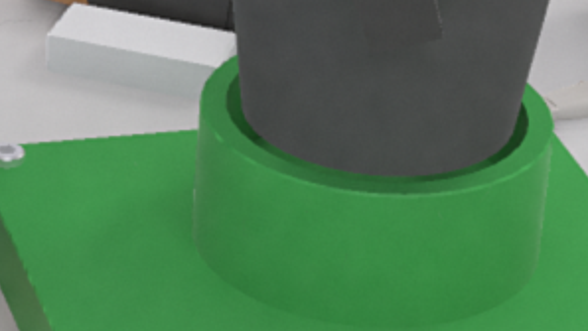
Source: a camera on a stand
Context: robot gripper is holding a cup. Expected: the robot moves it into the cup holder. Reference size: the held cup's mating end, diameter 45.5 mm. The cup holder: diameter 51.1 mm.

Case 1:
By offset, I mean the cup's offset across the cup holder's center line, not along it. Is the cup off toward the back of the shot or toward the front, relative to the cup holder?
Toward the front
